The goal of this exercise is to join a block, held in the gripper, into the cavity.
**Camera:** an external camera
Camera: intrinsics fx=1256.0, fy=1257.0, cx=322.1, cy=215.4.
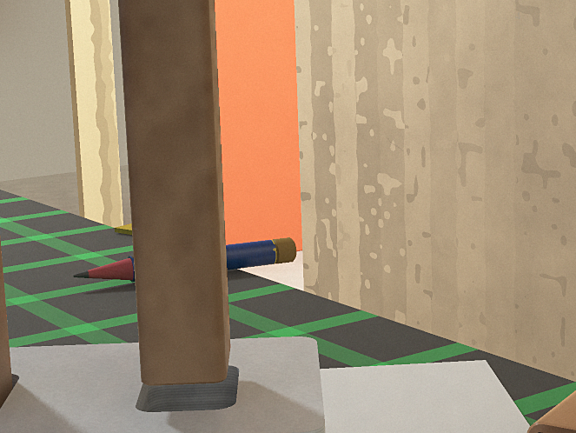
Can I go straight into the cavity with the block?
Yes. It's lined up and straight, so guide it straight in.

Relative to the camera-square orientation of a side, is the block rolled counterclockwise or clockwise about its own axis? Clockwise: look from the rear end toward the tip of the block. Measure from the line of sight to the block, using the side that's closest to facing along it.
Clockwise
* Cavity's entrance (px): (189, 387)
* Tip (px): (187, 365)
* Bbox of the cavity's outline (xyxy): [133, 364, 239, 413]
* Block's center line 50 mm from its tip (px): (170, 48)
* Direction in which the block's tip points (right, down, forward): [0.03, 0.98, 0.20]
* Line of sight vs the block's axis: 72°
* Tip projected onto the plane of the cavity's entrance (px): (188, 389)
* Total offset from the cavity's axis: 1 mm
